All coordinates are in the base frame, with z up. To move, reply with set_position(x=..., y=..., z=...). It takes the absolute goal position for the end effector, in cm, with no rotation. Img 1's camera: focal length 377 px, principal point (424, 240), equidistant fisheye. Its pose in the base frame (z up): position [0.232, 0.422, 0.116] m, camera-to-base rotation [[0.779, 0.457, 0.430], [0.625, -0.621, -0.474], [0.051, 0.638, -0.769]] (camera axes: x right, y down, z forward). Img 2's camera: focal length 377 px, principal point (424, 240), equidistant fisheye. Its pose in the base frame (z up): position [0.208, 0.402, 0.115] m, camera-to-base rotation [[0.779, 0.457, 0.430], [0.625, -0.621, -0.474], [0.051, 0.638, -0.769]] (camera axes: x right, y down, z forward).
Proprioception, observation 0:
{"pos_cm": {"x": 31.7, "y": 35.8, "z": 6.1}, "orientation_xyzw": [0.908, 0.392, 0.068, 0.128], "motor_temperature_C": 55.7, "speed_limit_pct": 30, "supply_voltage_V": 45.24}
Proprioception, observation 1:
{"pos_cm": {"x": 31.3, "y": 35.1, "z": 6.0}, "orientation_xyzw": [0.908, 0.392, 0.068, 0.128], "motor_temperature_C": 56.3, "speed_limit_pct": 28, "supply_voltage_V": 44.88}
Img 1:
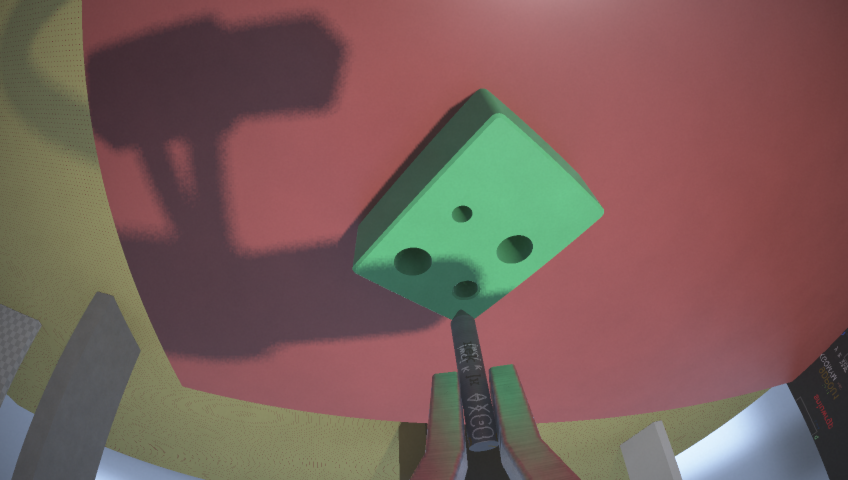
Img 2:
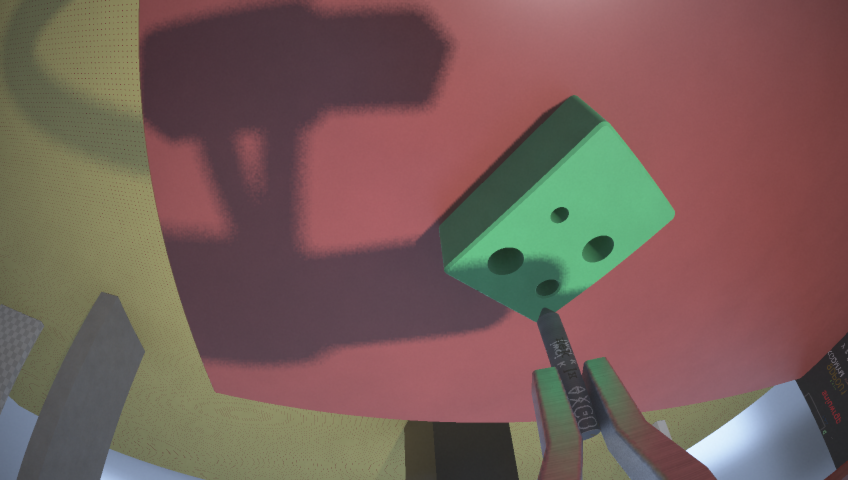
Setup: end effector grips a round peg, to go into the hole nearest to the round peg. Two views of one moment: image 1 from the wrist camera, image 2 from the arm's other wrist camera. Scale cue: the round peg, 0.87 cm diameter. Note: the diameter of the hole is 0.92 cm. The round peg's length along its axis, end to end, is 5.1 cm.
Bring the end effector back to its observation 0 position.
set_position(x=31.7, y=35.8, z=6.1)
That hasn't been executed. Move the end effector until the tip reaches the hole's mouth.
set_position(x=31.3, y=35.5, z=5.3)
